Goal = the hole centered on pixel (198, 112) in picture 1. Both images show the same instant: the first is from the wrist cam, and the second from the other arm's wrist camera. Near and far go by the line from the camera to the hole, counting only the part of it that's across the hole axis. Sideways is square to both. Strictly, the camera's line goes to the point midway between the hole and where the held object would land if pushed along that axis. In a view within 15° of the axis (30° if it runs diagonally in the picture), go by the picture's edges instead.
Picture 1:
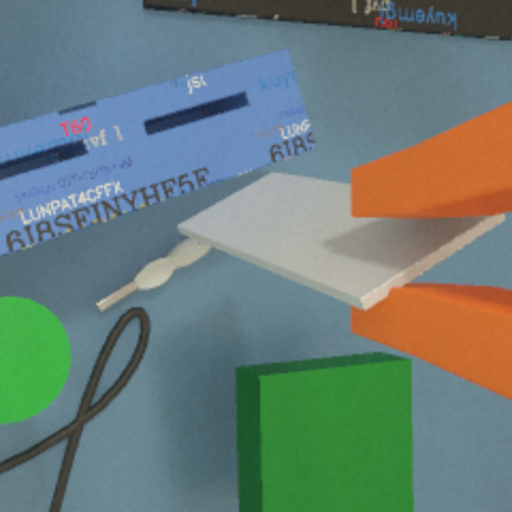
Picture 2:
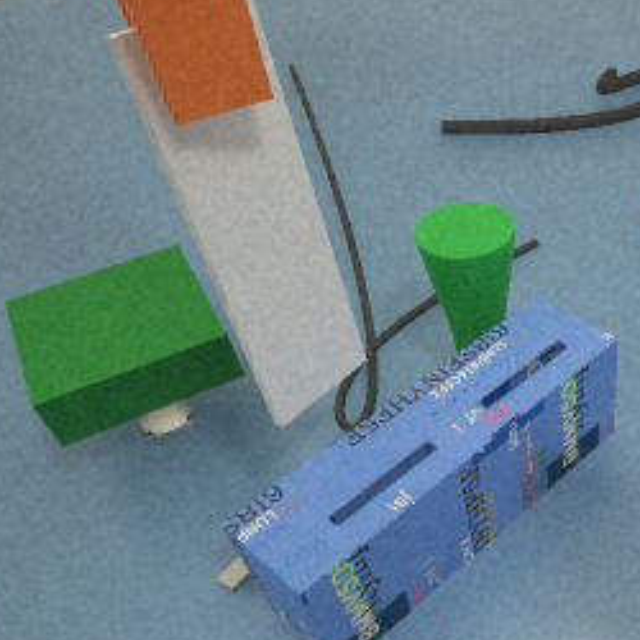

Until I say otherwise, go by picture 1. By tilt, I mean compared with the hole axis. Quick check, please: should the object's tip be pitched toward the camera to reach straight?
Yes

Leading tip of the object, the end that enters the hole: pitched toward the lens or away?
Away

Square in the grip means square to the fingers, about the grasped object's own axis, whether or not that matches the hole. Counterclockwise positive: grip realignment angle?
-29°

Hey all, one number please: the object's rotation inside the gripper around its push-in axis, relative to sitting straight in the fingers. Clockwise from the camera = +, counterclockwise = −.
-29°

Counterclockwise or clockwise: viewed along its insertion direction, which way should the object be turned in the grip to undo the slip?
It should be turned clockwise in the grip.

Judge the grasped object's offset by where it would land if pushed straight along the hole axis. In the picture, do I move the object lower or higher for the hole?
Move it higher in the picture.

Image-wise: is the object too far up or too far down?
Too far down

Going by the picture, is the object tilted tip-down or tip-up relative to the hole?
tip-up

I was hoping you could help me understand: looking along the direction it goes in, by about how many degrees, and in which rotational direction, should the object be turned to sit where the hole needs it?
10° clockwise

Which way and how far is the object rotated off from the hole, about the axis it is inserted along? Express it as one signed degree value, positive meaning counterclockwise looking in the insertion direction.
+10°
